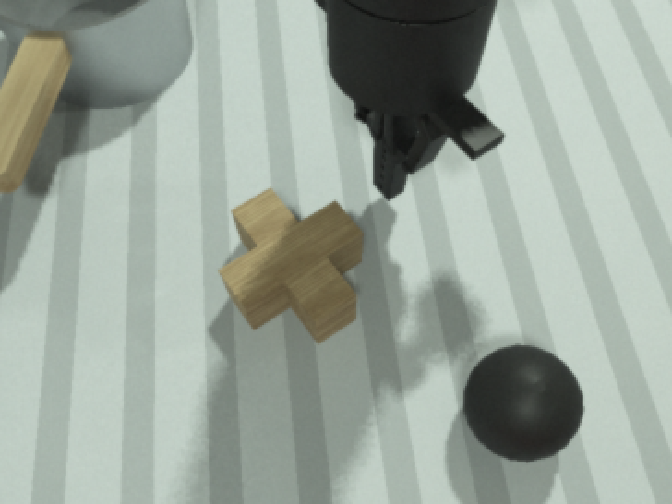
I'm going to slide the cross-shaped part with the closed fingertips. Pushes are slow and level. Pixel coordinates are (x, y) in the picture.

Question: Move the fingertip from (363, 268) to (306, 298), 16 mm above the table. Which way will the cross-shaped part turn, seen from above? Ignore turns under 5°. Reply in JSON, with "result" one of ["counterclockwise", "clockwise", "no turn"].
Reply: {"result": "clockwise"}
